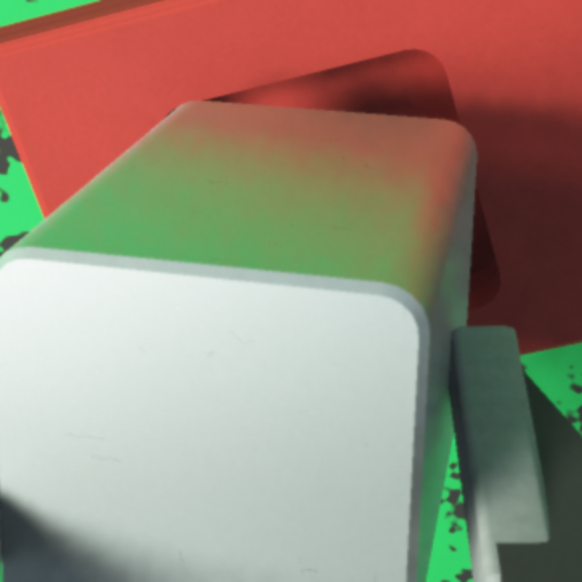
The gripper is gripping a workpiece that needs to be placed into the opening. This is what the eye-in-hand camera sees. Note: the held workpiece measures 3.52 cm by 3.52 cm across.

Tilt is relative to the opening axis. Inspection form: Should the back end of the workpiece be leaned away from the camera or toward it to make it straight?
The back end should be leaned 6° away from the camera.

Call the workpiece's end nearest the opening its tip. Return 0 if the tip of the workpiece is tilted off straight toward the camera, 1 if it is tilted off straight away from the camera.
1

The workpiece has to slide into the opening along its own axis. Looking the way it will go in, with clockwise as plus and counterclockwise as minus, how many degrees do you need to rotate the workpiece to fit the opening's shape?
-17°

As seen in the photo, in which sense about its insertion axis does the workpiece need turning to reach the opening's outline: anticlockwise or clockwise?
anticlockwise

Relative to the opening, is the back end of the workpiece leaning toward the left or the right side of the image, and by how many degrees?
Toward the left side, 8 degrees

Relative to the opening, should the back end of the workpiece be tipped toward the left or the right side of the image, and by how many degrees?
Toward the right side, 8 degrees

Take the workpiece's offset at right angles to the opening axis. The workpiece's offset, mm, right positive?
-1 mm

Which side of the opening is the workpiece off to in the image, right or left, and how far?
Left, 1 mm
